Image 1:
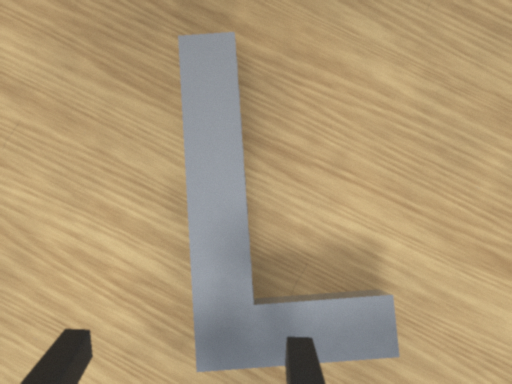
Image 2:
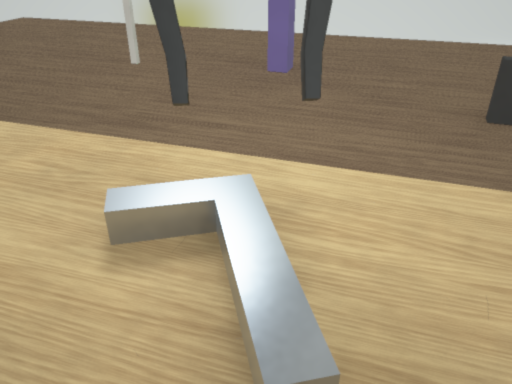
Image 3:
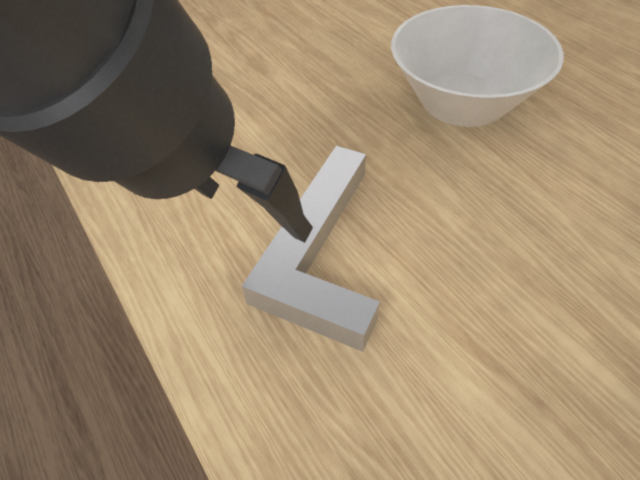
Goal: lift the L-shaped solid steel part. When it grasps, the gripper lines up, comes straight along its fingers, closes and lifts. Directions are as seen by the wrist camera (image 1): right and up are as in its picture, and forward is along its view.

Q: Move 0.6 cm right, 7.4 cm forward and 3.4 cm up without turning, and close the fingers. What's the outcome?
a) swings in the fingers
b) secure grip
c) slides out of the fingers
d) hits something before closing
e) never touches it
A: b
